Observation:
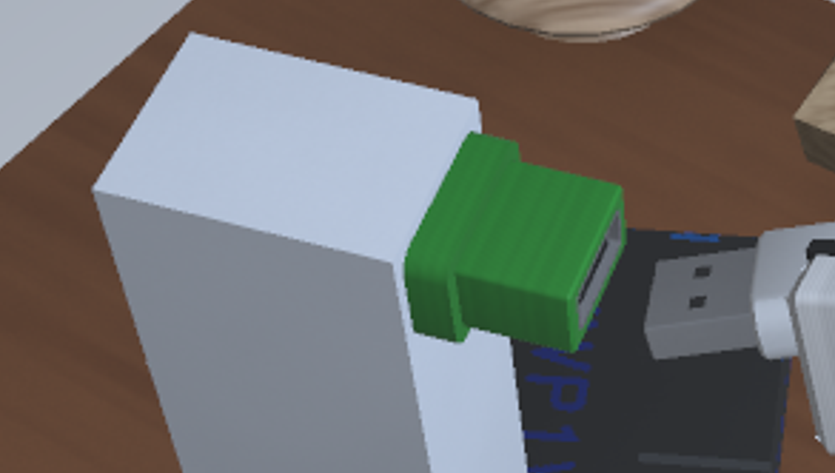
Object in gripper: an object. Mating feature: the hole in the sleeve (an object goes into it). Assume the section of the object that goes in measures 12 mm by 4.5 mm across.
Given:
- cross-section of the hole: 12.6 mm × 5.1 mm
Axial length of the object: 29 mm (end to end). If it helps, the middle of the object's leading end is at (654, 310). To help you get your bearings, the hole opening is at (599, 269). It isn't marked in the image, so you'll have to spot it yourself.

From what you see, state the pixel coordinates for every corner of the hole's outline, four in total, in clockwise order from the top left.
(617, 212), (619, 243), (581, 327), (578, 297)
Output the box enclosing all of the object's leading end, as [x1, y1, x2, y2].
[642, 260, 666, 361]
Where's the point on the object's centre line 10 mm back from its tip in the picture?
(743, 298)
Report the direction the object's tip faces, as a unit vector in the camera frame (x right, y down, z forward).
[-0.97, 0.12, 0.19]
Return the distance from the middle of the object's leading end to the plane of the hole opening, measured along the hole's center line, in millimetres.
7.4
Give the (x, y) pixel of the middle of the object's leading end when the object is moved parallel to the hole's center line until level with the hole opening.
(590, 294)
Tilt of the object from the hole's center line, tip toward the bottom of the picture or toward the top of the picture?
Down
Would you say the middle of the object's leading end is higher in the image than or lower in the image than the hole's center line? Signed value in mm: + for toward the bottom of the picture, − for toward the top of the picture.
+2.9
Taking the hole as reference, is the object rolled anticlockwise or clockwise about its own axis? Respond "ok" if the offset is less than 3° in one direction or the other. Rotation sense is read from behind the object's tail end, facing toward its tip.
Clockwise
